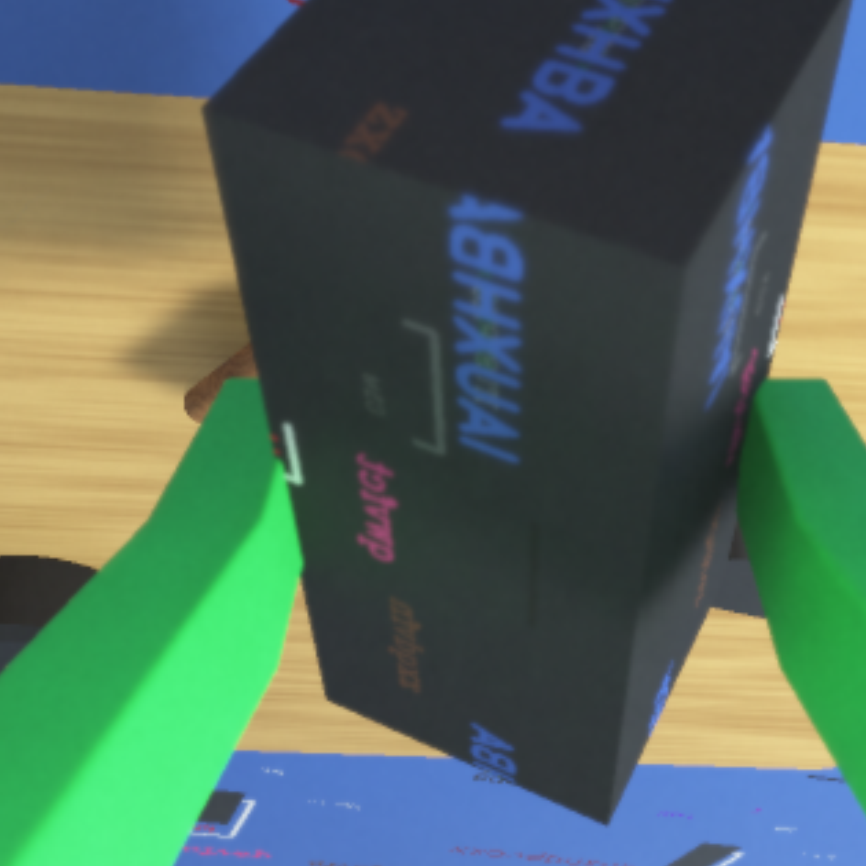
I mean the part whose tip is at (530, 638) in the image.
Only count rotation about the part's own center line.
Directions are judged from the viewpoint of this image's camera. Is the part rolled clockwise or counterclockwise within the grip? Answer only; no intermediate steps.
Clockwise
